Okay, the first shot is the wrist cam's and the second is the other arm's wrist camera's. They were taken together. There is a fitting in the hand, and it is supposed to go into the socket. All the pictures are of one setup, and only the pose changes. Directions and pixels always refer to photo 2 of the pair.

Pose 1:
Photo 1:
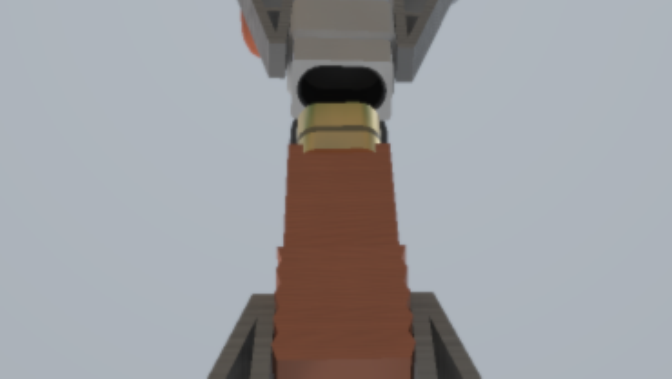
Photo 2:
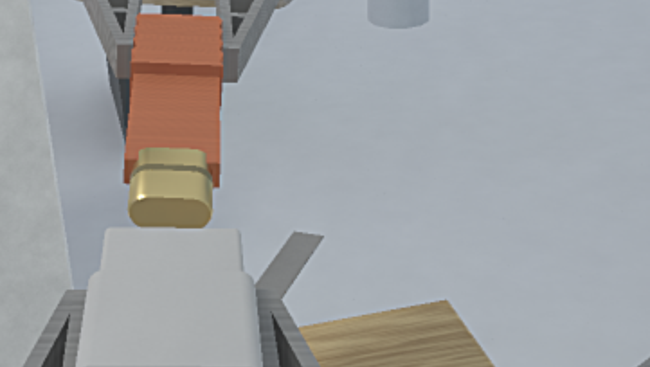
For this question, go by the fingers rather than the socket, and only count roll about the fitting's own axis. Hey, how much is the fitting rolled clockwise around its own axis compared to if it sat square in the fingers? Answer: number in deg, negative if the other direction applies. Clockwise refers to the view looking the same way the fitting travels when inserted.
0
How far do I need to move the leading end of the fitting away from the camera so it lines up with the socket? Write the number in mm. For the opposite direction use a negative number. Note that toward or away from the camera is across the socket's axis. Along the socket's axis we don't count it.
-5
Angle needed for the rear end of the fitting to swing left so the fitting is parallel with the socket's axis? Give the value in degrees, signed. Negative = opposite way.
1
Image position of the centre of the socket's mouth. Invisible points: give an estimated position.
(172, 265)
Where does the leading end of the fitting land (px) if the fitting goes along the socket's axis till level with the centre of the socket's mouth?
(167, 290)
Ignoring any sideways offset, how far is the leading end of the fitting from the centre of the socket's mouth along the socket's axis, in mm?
25 mm

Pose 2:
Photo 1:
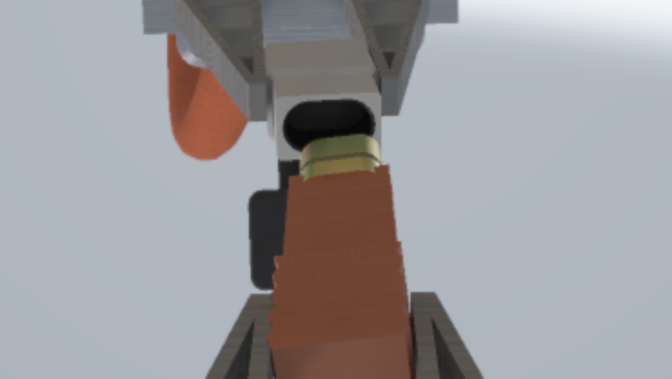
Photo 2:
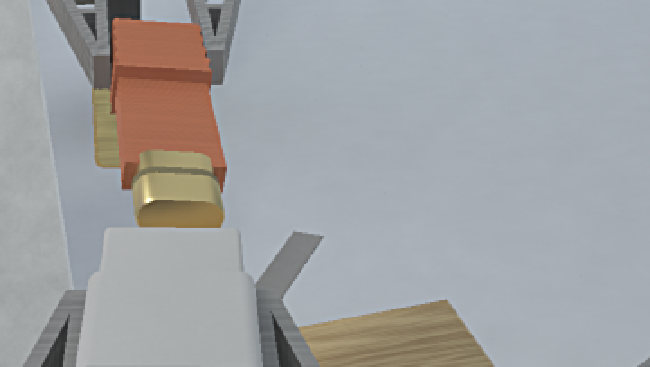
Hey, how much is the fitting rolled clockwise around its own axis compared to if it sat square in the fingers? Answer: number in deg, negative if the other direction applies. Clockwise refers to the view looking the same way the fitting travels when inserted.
-7
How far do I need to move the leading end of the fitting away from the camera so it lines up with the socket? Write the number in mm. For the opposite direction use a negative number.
1
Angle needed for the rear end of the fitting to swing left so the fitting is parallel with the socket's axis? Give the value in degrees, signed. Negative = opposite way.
-6
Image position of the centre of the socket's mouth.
(172, 265)
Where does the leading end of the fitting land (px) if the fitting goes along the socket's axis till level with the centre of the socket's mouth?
(179, 258)
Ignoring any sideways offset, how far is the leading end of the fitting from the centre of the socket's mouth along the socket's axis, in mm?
13 mm

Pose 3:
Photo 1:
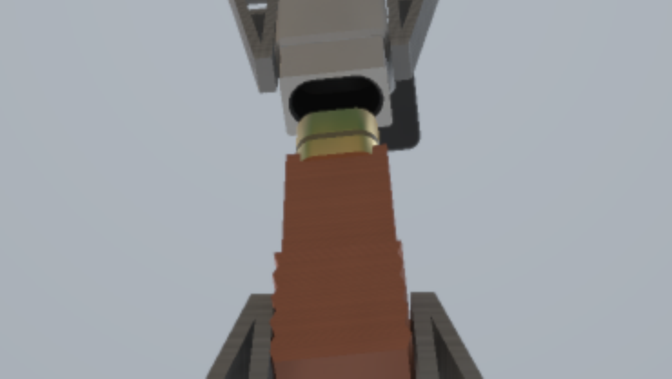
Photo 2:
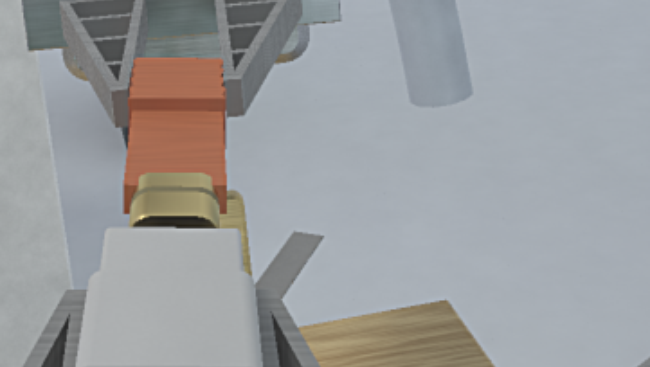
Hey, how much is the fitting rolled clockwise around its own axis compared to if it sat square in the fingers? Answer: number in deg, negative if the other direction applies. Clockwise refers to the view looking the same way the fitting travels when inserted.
-6
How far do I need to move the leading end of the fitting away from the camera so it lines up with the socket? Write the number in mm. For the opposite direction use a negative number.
0
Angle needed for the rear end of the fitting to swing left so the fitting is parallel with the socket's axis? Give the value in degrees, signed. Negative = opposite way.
0
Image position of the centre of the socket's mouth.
(172, 265)
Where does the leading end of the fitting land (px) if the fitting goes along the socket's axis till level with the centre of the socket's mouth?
(173, 266)
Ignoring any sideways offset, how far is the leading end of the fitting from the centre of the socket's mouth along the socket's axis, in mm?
10 mm

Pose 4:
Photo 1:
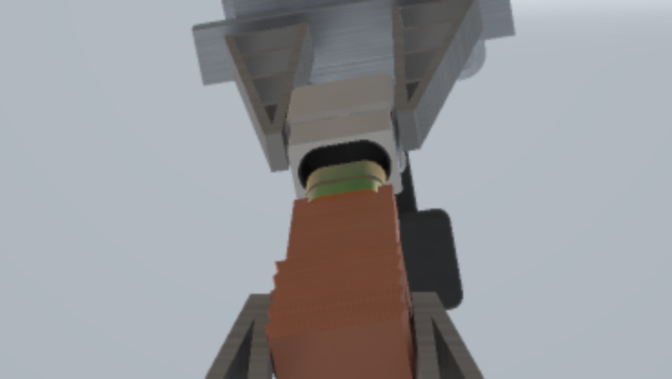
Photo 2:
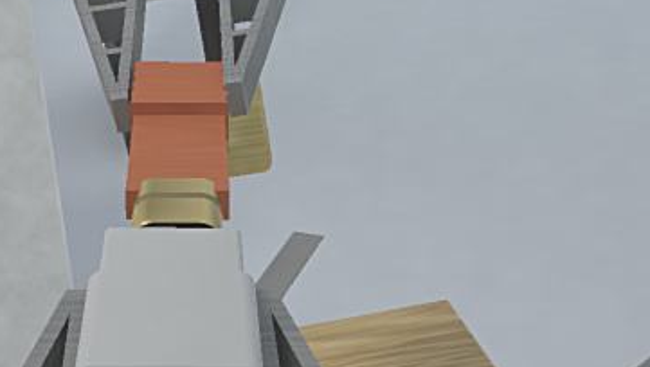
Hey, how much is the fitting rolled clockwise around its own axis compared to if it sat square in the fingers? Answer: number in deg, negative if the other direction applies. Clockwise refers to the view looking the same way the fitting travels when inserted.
-10
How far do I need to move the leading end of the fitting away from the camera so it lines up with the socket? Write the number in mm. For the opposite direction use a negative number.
-1
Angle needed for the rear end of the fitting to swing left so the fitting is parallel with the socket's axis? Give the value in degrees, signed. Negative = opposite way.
0
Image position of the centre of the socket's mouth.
(172, 265)
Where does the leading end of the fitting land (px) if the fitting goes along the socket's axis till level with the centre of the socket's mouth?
(176, 268)
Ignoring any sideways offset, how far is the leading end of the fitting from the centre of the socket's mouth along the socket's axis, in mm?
8 mm
